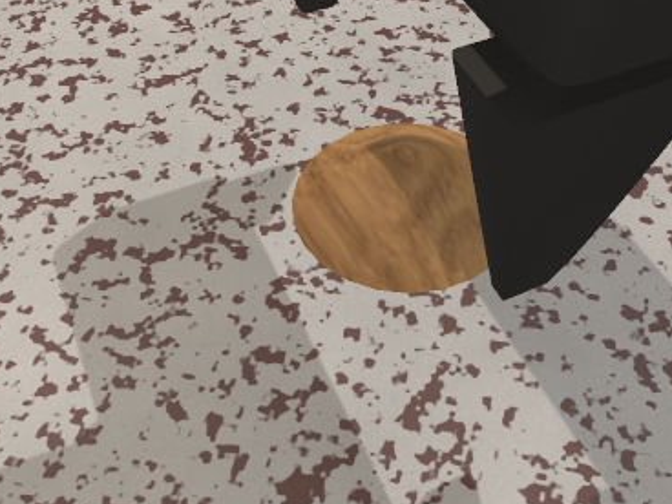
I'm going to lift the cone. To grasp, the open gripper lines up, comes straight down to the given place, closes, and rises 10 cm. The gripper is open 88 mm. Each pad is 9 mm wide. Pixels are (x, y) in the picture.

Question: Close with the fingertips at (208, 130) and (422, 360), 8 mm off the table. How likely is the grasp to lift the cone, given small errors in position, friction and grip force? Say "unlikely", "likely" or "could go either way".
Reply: unlikely
